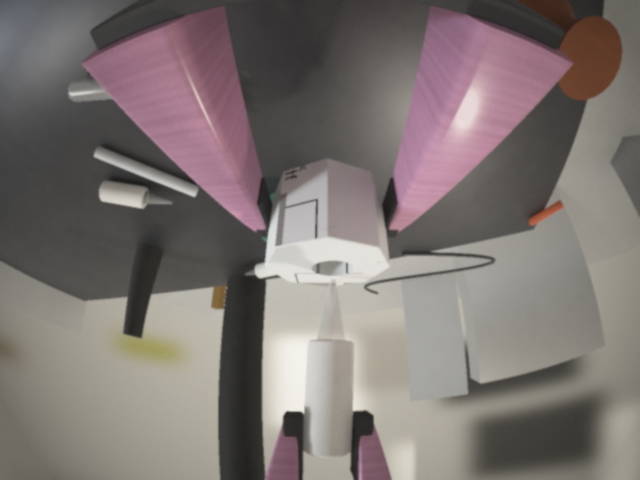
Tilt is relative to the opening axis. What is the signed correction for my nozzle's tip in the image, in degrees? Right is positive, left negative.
-2°

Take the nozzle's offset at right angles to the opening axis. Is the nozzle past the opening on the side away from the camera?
Yes
